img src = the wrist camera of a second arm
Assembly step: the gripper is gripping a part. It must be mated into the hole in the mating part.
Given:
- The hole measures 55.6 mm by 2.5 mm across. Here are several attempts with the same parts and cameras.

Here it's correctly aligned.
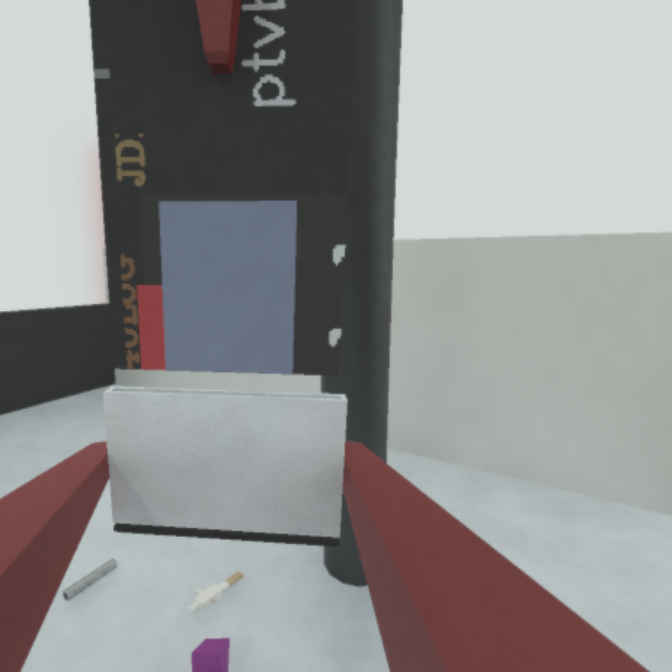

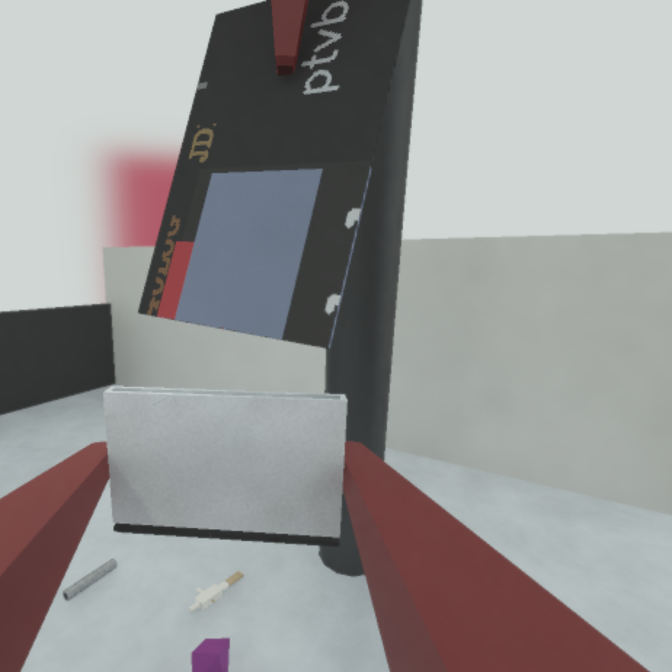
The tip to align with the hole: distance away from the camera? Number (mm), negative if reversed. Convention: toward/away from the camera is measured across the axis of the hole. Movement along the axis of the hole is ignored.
0
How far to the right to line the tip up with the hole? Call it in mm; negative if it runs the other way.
1
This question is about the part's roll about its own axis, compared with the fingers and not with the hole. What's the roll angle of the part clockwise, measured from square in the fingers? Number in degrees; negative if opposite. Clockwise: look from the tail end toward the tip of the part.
27
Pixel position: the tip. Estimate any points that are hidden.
[220, 328]

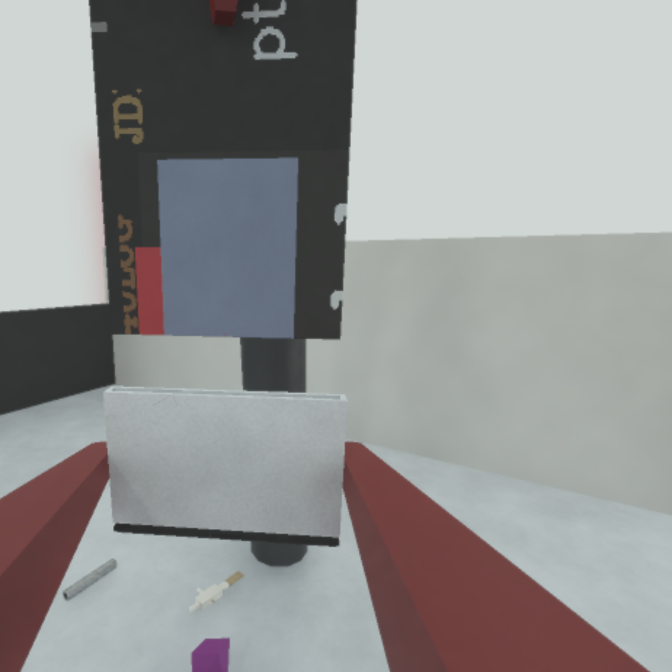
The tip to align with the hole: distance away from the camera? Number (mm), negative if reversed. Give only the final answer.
0
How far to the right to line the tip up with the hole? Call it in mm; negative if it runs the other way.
0
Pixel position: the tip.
[223, 336]

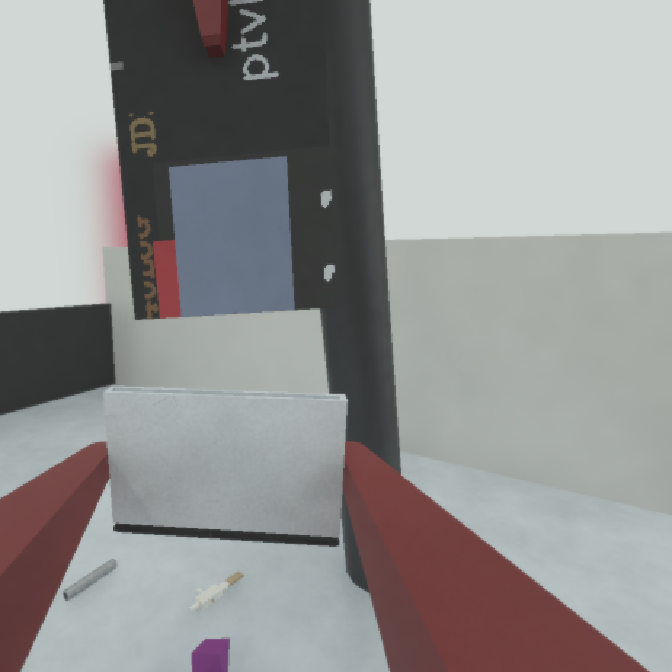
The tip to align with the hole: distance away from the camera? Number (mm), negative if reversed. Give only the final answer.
-15
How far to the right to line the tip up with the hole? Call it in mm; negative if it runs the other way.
-2
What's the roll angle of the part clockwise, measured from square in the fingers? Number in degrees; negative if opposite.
0
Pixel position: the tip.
[233, 314]

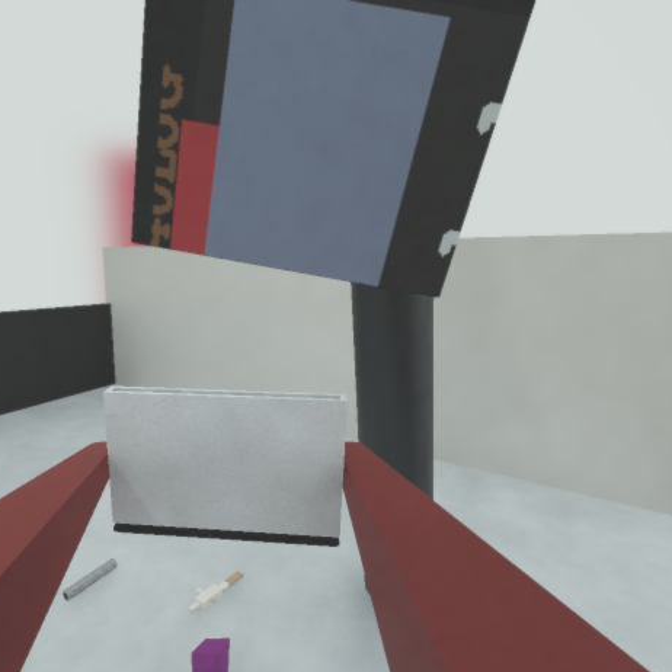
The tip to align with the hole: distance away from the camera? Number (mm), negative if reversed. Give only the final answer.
23
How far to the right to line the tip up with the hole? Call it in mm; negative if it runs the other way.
-12
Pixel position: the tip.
[284, 269]

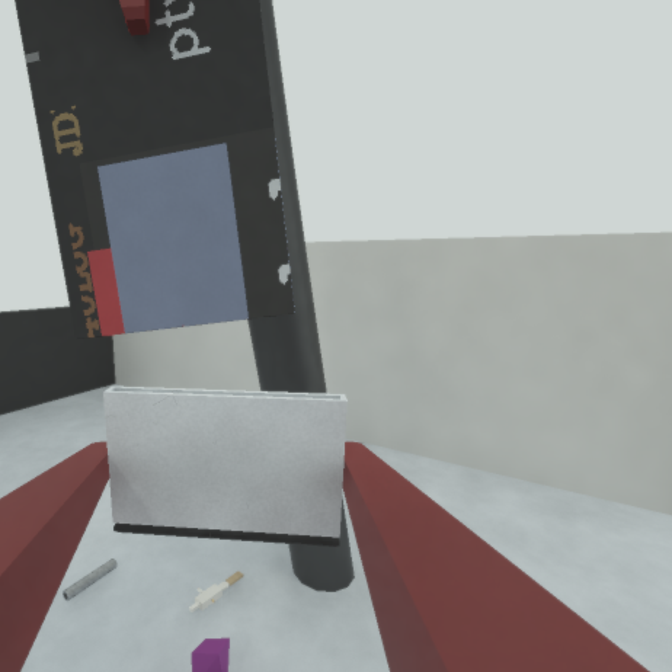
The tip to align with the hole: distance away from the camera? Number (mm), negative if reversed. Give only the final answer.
-3
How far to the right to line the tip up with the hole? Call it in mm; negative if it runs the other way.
10
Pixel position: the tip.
[181, 327]

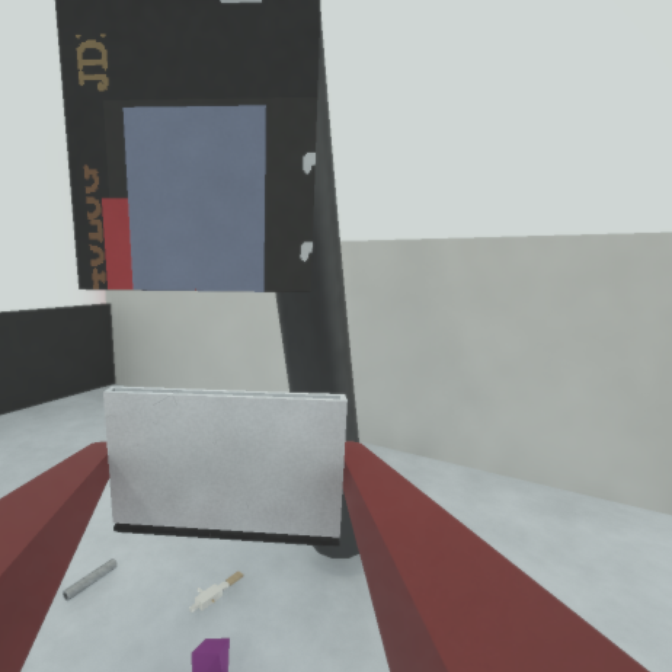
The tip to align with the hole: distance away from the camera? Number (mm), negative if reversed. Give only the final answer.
-2
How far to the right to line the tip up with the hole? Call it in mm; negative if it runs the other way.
7
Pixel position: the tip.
[193, 291]

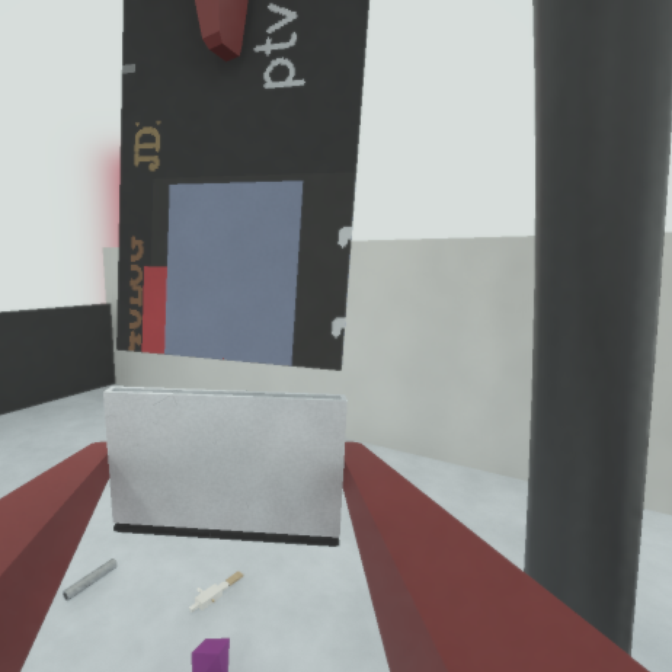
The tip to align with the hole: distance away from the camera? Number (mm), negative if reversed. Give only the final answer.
4
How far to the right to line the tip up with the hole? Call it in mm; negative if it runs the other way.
1
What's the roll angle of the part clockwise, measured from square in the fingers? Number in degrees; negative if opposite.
-22
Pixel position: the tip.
[220, 359]
